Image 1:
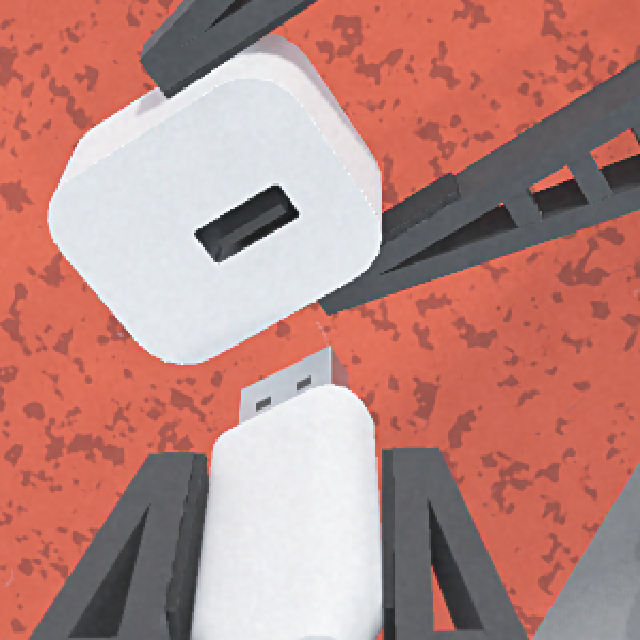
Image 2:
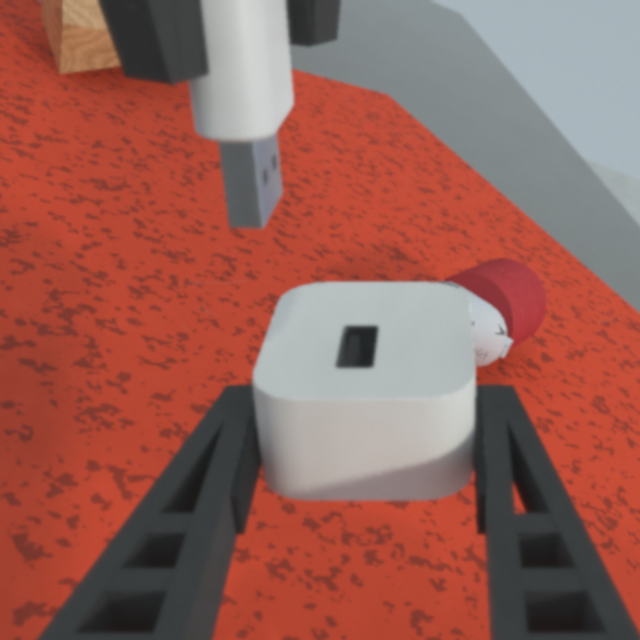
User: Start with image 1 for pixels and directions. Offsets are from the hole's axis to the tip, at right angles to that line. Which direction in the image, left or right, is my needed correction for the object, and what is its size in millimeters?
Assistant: Left, 8.2 mm

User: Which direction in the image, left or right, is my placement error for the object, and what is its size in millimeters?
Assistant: Right, 8.2 mm

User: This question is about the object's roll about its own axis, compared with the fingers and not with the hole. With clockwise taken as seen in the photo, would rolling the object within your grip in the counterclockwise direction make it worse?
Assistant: Yes

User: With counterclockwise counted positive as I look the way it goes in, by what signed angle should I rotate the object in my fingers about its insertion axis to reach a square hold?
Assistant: -27°

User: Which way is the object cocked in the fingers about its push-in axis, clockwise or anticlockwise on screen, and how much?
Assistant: anticlockwise, 27°

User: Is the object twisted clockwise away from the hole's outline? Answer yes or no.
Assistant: Yes

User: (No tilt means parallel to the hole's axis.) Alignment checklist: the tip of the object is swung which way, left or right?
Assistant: left

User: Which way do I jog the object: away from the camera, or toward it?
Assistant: toward

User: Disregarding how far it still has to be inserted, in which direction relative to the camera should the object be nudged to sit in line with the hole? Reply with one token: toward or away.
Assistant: toward

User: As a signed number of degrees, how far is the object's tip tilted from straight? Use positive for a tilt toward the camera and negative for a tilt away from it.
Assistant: -2°
